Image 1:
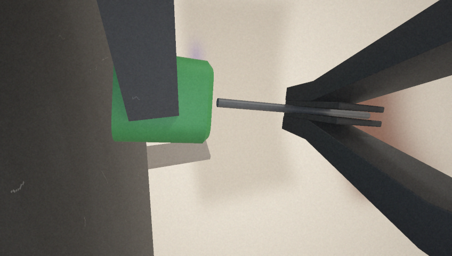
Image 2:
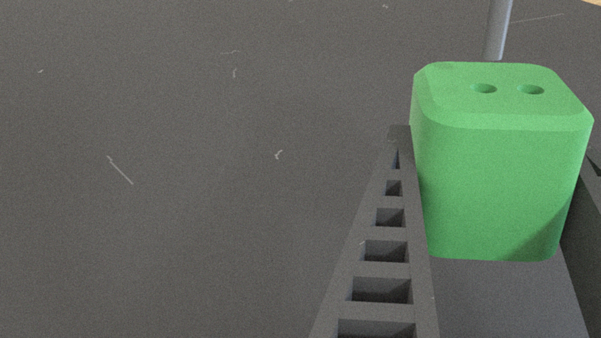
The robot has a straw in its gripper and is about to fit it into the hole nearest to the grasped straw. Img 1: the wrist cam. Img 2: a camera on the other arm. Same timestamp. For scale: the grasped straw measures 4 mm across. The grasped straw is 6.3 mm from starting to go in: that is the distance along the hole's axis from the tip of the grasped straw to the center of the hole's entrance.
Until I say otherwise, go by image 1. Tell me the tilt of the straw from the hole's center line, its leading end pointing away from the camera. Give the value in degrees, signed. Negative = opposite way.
0
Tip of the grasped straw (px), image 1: (217, 102)
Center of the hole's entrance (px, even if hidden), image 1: (203, 101)
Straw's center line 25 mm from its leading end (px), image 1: (267, 106)
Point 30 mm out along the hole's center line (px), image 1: (264, 106)
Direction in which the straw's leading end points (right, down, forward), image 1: [-0.95, -0.05, -0.31]
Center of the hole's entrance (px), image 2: (483, 88)
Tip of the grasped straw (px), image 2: (490, 56)
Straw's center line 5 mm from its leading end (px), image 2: (495, 31)
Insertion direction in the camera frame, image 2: [0.01, 0.86, 0.51]
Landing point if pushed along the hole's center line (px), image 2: (485, 88)
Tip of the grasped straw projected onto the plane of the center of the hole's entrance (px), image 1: (203, 101)
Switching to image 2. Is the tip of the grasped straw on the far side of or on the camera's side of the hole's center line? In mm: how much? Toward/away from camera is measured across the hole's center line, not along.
0.1 mm to the far side
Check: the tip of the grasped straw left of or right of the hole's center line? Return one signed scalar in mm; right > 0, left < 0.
+0.3
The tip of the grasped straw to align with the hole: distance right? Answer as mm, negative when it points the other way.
-0.3
